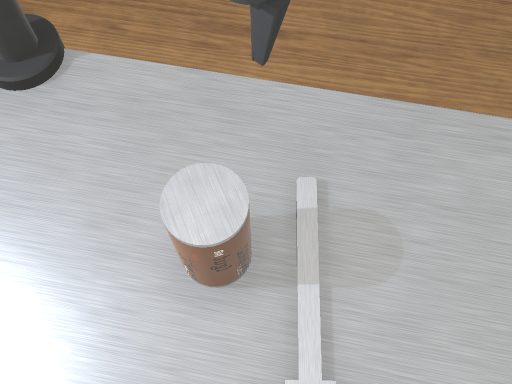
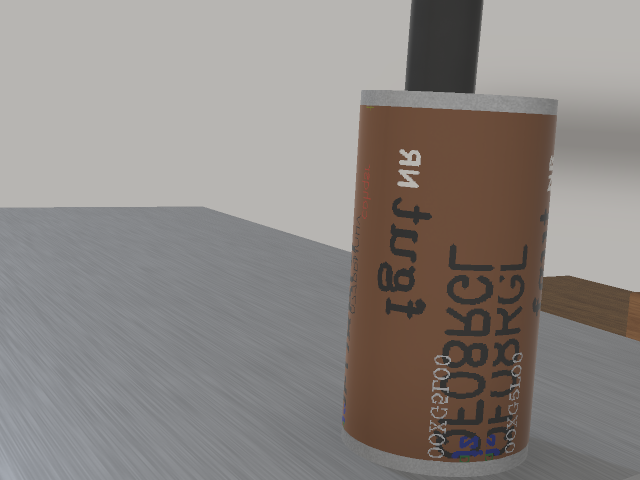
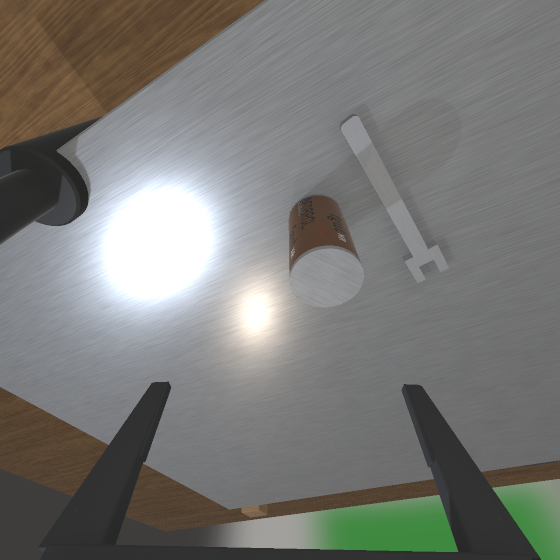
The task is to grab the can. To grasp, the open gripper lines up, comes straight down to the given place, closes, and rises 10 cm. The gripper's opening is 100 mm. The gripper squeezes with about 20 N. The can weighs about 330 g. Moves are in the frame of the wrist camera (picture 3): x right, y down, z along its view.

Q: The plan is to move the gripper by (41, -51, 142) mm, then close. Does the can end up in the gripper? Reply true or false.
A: true

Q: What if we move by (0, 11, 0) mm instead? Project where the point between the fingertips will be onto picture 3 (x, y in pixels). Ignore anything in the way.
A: (285, 410)

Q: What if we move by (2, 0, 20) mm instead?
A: (288, 371)
